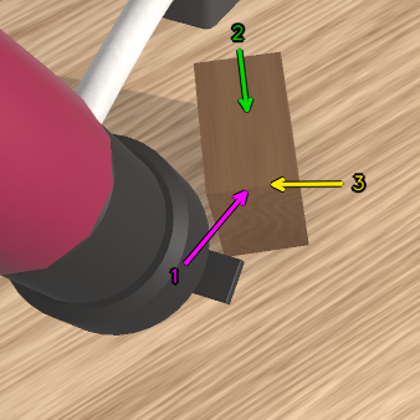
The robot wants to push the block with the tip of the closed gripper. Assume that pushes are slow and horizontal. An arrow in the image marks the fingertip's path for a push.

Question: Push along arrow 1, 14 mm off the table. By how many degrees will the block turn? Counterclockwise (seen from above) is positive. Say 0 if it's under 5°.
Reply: 20
